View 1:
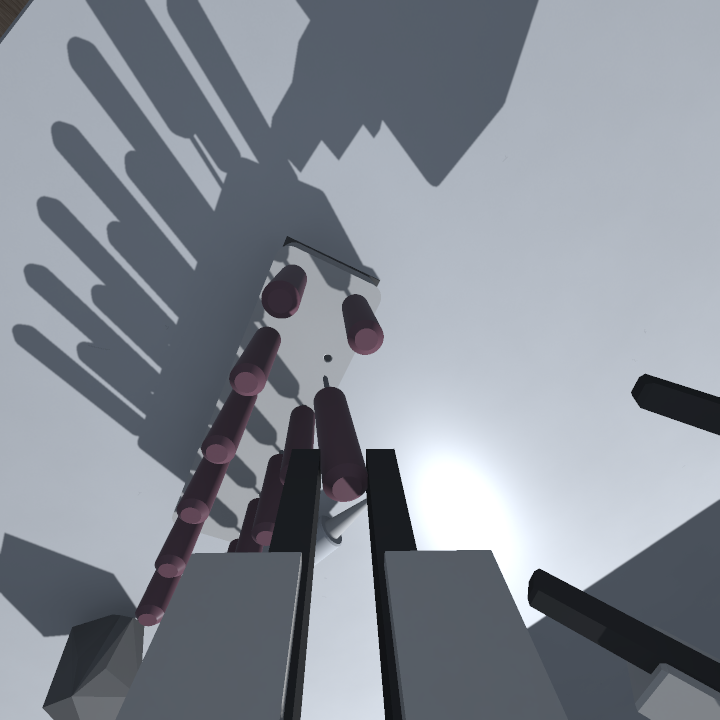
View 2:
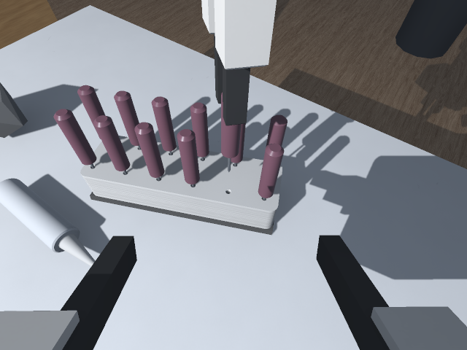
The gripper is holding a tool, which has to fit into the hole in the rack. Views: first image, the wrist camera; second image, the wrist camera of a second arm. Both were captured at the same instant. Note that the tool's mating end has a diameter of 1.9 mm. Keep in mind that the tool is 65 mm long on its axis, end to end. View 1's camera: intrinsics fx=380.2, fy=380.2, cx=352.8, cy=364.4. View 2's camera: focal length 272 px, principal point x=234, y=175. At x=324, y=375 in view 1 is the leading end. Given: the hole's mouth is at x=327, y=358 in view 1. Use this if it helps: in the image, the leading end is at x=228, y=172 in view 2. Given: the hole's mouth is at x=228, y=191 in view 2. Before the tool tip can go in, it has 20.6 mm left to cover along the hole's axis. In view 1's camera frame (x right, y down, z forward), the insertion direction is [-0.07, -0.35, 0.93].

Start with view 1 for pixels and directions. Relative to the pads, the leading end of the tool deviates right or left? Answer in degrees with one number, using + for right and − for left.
-7
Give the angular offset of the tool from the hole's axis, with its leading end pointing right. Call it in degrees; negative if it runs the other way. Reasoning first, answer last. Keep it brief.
Leading end at x=324, y=375
50 mm back along its center line: x=339, y=449
If it were straight, that would be at x=324, y=448
The difference has a component of 15.2 px right
At about 3.89 px/mm, that's 15.2 / 3.89 = 3.9 mm
Its back end leans asin(3.9 / 50) = 4° that way, so its leading end points left
Final answer: -4
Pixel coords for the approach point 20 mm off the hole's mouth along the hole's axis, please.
x=327, y=375
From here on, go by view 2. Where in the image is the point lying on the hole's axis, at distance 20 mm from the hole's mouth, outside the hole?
x=228, y=174
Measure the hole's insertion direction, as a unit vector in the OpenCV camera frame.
[-0.03, 0.62, 0.78]
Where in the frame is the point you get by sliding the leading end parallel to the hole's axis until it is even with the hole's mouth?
x=228, y=190
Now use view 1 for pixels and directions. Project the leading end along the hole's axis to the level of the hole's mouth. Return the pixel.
x=324, y=357
